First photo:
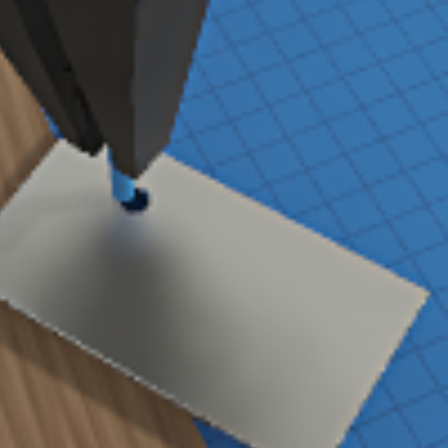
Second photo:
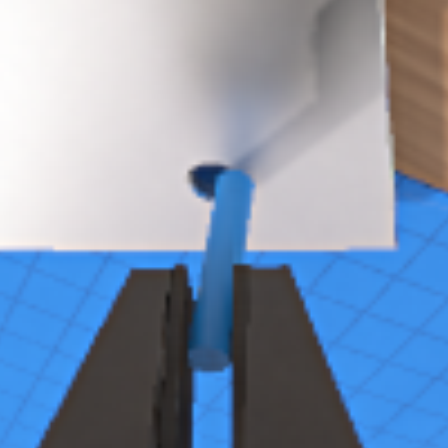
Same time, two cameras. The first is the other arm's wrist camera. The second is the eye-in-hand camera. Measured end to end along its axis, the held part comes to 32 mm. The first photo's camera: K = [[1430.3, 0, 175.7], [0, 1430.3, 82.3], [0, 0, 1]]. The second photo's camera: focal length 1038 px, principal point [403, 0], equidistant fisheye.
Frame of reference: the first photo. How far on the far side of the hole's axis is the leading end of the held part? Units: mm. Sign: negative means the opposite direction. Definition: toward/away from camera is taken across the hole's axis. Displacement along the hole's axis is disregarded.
2.3

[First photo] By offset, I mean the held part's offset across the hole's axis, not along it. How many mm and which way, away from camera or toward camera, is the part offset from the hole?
2.3 mm away from the camera.

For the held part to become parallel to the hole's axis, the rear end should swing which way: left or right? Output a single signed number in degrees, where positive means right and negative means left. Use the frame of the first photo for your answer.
0

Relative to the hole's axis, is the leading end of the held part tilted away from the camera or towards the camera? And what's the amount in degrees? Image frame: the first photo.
0°
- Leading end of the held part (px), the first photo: [123, 192]
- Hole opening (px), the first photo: [134, 199]
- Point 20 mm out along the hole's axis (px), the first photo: [130, 154]
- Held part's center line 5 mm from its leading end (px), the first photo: [122, 181]
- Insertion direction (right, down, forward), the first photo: [0.03, 0.59, 0.80]
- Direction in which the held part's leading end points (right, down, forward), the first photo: [0.03, 0.59, 0.80]
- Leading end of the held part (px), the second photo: [235, 183]
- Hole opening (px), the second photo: [213, 182]
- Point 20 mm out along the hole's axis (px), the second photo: [193, 287]
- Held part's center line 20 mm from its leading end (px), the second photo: [218, 289]
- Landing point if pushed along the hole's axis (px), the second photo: [236, 183]
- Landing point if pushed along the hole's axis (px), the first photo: [123, 193]
